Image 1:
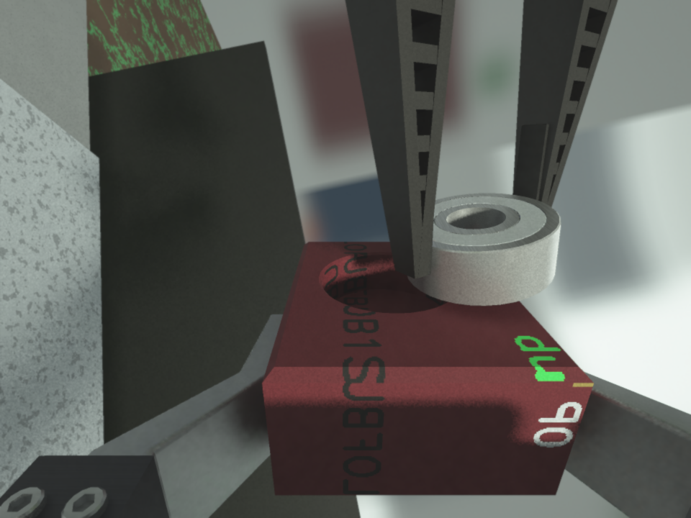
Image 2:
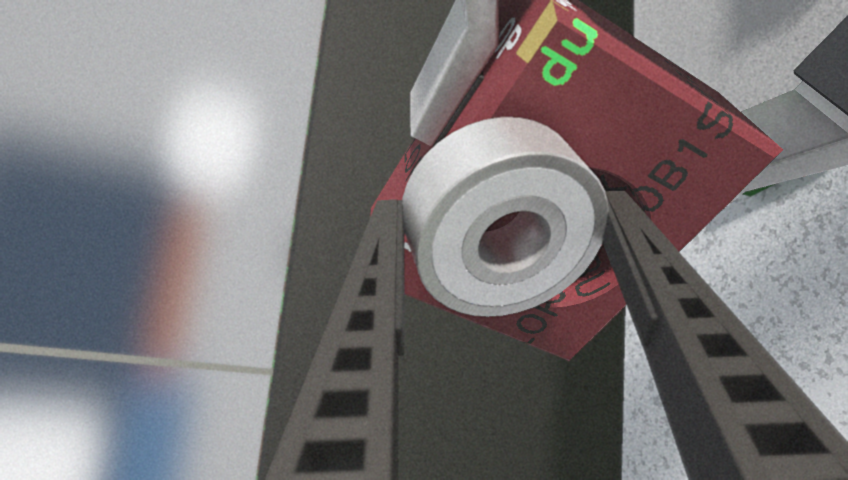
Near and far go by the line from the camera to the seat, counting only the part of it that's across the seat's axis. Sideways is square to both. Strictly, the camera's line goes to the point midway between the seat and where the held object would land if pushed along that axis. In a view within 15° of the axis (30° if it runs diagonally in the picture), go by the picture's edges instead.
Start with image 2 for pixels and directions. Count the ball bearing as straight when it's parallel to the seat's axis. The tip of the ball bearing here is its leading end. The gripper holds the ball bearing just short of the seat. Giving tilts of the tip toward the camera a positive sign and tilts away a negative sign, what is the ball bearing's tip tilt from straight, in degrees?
+4.3°

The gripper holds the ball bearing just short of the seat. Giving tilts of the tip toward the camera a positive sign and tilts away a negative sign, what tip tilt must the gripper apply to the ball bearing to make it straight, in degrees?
-4.3°

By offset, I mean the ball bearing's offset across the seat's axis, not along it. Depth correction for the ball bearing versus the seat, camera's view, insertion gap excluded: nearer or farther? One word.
farther

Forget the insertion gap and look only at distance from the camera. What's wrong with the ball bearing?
Too close to the camera.

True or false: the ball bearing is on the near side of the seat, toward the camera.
True

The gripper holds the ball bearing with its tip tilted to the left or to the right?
The tip is tilted to the left.

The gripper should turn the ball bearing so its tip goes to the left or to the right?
So the tip goes to the right.

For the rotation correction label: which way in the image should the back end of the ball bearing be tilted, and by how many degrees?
Left, 9.7°

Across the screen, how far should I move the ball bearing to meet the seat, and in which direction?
11.2 mm to the right
